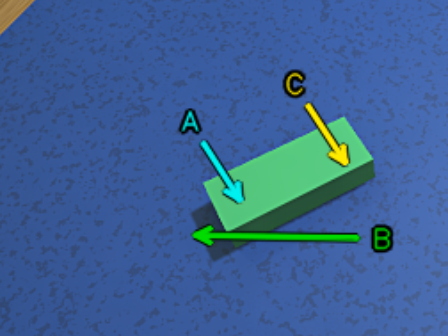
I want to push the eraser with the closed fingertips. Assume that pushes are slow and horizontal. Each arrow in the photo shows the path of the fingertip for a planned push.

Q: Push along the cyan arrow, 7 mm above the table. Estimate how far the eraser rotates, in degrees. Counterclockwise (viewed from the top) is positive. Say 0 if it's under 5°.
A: 34

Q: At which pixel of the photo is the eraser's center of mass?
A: (291, 179)

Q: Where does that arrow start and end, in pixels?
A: From (203, 143) to (239, 199)
